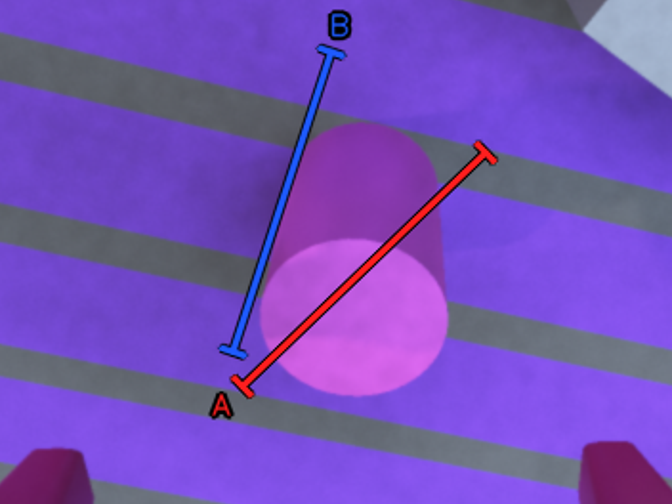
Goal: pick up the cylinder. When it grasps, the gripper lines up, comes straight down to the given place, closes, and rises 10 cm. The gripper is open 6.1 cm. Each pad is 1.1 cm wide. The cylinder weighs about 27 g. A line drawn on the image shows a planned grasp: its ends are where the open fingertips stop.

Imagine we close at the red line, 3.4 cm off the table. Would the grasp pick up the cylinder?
Yes.
